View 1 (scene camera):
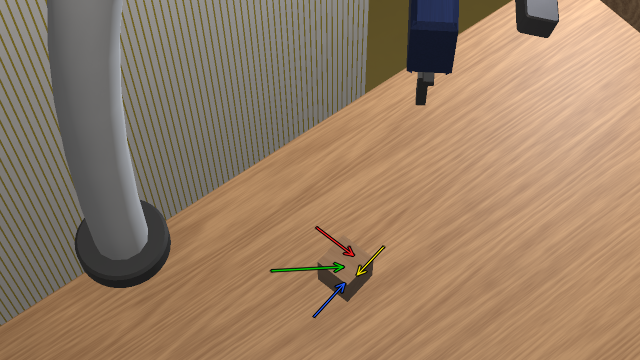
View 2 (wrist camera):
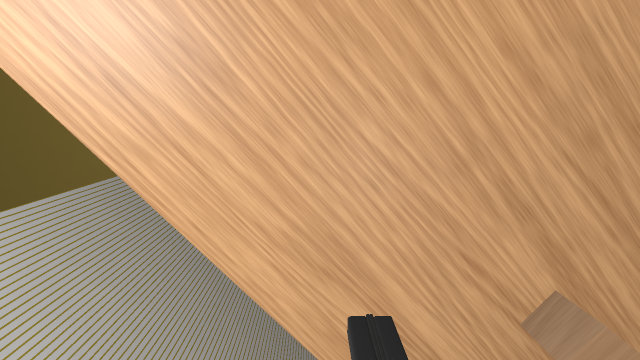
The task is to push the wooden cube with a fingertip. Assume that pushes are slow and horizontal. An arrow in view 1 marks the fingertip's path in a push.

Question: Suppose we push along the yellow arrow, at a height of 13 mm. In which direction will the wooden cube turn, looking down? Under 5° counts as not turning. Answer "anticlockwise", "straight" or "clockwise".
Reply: clockwise
